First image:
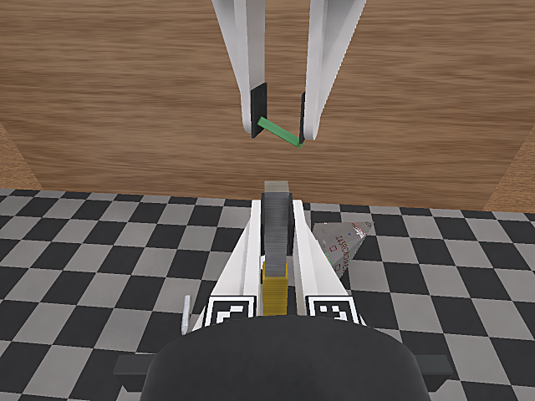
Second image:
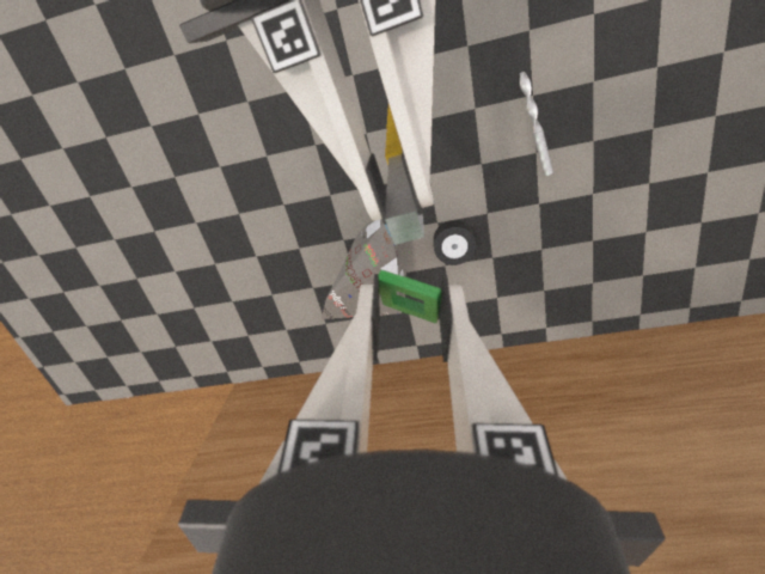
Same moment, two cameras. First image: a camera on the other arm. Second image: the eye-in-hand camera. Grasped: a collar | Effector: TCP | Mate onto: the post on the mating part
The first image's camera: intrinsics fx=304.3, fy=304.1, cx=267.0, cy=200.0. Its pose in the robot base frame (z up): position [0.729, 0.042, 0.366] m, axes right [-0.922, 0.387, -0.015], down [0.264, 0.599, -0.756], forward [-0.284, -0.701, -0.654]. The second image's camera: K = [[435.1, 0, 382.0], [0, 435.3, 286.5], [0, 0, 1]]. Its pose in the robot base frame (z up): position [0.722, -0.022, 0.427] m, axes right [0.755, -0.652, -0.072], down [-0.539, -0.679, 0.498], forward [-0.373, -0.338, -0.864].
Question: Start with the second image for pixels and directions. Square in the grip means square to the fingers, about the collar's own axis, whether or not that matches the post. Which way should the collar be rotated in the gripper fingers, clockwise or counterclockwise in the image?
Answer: Clockwise

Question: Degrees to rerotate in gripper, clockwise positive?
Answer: +5°
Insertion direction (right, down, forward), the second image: [0.03, -0.63, 0.77]
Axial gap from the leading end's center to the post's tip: 20.5 mm
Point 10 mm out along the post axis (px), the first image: [276, 168]

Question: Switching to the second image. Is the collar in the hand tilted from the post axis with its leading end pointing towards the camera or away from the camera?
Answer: Towards

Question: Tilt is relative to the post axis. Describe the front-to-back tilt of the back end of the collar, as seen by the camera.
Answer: Leaning away from the camera

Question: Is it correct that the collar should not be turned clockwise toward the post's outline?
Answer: Yes
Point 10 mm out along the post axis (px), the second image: [405, 242]
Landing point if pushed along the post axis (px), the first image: [279, 173]
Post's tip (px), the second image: [405, 228]

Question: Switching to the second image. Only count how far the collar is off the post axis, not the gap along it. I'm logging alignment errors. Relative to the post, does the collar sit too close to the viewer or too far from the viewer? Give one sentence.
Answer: It sits too far from the viewer.
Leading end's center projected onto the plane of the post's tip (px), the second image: [411, 260]
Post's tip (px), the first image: [276, 186]
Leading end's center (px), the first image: [280, 137]

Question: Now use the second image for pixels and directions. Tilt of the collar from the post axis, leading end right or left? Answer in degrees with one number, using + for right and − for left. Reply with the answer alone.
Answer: 23
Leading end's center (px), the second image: [411, 292]
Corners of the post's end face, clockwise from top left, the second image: [385, 219], [415, 210], [424, 237], [394, 244]

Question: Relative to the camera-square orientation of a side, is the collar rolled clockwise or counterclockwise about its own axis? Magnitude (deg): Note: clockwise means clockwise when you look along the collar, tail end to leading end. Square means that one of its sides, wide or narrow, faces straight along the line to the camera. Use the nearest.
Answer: Counterclockwise, 13°

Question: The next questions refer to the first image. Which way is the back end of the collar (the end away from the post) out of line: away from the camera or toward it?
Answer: Away from the camera

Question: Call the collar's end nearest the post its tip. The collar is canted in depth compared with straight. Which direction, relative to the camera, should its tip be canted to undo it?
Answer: Away from the camera
